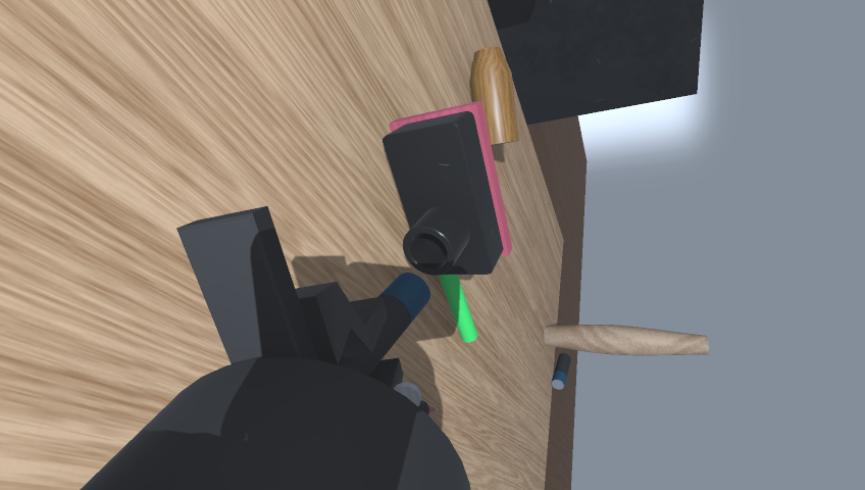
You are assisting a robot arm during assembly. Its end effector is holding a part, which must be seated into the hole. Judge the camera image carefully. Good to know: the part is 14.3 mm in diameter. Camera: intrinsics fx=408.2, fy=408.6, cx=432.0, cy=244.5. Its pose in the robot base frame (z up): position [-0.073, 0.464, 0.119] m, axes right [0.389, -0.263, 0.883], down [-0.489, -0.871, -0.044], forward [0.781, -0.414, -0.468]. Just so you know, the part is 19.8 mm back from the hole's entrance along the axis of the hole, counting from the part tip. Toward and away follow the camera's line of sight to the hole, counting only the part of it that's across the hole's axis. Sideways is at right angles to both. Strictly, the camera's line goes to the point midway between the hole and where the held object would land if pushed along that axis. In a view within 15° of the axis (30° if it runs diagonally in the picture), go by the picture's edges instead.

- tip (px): [413, 289]
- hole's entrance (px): [427, 252]
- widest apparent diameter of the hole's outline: 42 px
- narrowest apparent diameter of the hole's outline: 32 px
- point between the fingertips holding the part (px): [373, 339]
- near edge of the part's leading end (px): [422, 277]
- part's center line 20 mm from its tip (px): [384, 321]
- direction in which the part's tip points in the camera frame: [0.44, -0.45, 0.78]
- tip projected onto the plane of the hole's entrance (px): [434, 260]
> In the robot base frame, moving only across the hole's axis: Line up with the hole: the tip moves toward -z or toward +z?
-z
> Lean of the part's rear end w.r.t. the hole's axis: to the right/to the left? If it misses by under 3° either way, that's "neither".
left
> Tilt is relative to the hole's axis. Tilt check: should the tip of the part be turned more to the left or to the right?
left
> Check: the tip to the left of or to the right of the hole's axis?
right
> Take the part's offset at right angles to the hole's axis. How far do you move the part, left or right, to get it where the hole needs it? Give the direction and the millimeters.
4.2 mm left
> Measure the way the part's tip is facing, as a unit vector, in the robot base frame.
[1.00, -0.05, 0.05]
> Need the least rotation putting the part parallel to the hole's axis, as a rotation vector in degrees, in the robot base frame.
[0, 3, 3]
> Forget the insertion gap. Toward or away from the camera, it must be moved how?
Toward the camera
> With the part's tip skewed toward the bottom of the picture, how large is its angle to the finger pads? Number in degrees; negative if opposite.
-6
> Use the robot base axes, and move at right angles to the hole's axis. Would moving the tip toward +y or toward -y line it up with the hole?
+y
